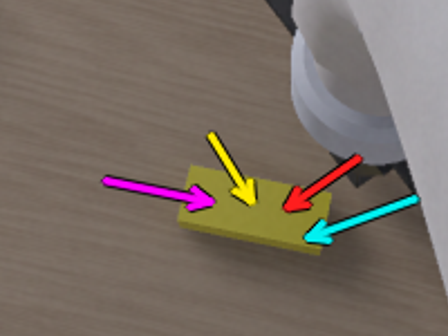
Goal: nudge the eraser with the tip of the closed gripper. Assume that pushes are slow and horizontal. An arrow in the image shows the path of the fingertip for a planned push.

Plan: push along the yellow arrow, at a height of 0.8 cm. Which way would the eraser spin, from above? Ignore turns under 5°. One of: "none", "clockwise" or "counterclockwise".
counterclockwise
